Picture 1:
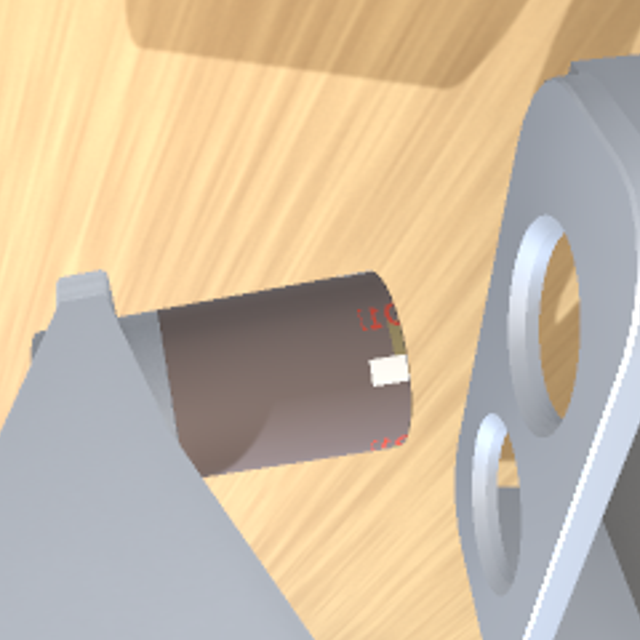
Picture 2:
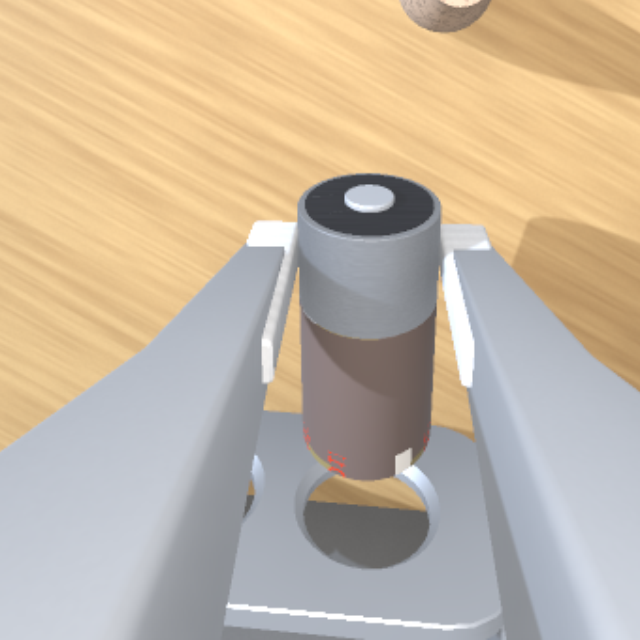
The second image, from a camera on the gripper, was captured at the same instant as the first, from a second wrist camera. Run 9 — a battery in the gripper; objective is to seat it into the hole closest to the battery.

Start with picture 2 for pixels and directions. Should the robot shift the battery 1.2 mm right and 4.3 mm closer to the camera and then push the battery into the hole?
No. That move goes the wrong way. Tilt the battery's back end 2° right and 10° farther from the camera, pivoting on its tip. Move the battery 1.2 mm right and 4.3 mm farther from the camera. Then slide it straight in.
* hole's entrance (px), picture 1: [539, 327]
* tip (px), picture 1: [384, 358]
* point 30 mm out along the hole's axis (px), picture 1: [319, 336]
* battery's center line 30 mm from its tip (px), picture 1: [179, 393]
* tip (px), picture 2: [366, 423]
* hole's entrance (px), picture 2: [367, 501]
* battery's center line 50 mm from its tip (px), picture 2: [369, 201]
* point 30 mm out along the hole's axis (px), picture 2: [375, 370]
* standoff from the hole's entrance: 21.1 mm
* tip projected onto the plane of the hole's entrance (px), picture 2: [360, 517]
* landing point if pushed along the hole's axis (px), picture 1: [545, 353]
